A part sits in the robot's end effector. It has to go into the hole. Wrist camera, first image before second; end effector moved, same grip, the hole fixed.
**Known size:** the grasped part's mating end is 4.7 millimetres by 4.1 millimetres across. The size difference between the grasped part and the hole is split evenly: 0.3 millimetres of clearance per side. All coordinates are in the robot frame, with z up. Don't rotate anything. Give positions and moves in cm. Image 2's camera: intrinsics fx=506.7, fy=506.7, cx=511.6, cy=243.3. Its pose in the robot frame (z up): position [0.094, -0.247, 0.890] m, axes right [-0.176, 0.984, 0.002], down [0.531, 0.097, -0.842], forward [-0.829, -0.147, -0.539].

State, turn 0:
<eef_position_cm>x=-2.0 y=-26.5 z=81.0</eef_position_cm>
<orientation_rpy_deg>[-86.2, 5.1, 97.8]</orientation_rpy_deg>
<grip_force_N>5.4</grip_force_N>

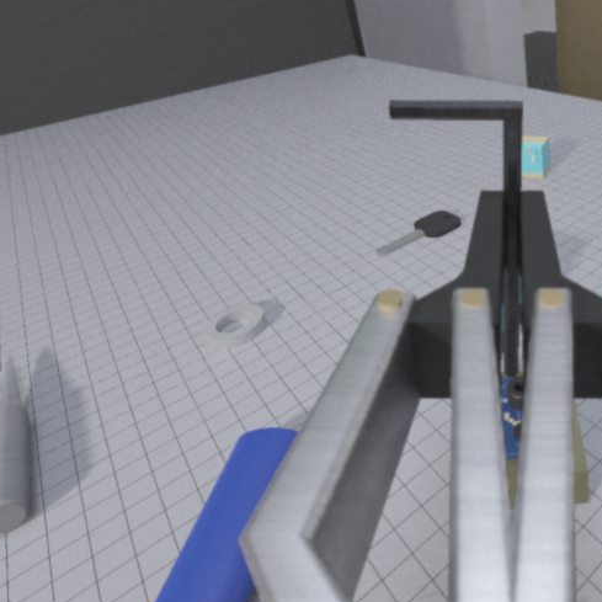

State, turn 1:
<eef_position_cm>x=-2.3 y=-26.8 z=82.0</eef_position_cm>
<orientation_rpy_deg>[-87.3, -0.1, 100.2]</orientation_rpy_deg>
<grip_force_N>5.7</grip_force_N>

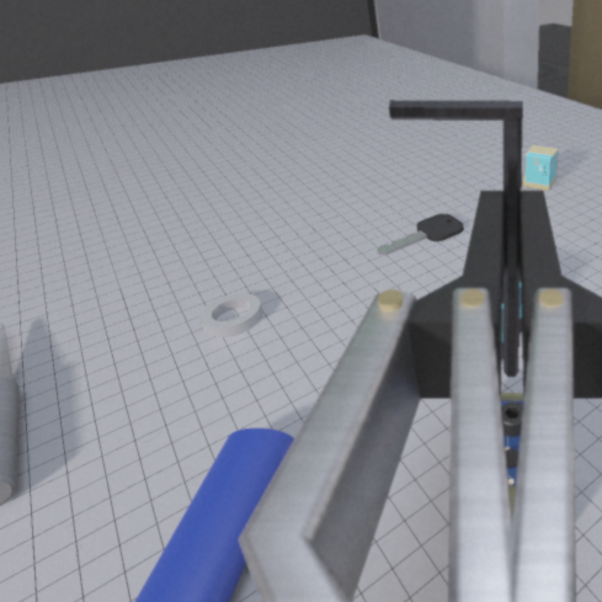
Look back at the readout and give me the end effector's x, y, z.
x=-2.3 y=-26.8 z=82.0

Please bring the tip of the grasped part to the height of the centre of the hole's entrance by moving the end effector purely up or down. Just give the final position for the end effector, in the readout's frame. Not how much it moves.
x=-2.3 y=-26.8 z=79.8

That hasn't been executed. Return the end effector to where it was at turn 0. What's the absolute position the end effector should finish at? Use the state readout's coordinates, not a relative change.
x=-2.0 y=-26.5 z=81.0
